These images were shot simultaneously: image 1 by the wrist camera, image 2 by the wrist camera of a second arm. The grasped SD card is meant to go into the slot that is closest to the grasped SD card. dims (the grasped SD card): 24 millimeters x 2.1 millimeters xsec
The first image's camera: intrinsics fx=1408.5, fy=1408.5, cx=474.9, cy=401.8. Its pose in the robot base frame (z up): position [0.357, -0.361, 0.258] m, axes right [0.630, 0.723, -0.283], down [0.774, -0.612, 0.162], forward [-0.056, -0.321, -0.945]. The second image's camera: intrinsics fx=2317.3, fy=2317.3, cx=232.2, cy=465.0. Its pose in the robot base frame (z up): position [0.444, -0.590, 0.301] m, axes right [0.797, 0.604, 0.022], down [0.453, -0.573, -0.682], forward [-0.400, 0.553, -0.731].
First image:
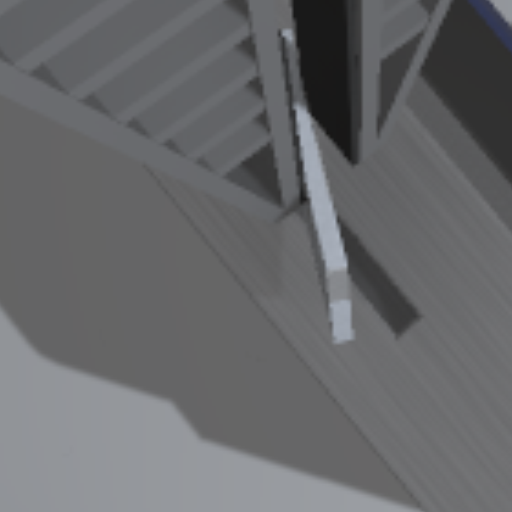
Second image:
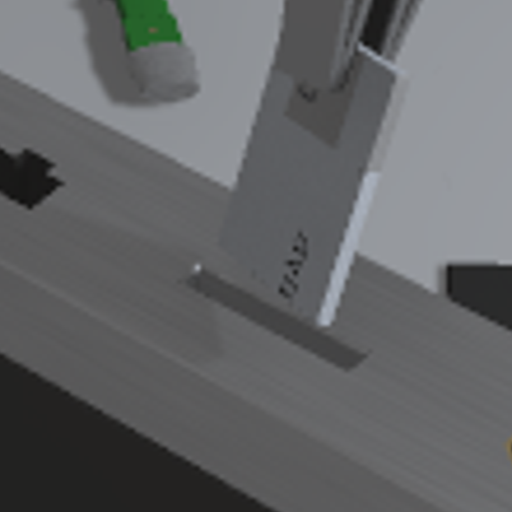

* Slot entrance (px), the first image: (337, 242)
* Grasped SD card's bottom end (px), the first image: (319, 242)
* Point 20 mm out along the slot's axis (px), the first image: (266, 252)
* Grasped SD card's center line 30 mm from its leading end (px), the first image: (308, 155)
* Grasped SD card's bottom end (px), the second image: (271, 285)
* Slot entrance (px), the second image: (272, 315)
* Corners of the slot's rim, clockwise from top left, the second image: (182, 280), (200, 264), (364, 351), (347, 368)
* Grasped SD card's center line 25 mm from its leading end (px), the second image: (331, 95)
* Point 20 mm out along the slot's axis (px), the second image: (278, 193)
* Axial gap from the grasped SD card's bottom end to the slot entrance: 5 mm
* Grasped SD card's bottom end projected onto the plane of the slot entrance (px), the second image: (270, 314)
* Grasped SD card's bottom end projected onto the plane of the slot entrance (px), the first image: (336, 240)
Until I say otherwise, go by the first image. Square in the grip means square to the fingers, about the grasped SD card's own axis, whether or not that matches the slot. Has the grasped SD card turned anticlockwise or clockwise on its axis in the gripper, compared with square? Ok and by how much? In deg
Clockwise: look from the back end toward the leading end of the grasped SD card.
Clockwise, 24.9 deg
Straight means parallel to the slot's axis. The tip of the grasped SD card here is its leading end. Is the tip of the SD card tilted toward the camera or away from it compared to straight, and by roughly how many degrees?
Away from the camera, 23.3°
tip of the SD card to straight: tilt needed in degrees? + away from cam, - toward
-23.3°
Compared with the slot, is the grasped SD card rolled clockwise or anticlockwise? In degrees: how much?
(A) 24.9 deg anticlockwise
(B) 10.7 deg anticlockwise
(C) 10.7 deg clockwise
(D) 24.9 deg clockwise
D
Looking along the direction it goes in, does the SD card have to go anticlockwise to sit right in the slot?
Yes
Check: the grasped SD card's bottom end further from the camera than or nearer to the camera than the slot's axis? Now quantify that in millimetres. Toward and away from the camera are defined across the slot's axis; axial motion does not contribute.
0 mm
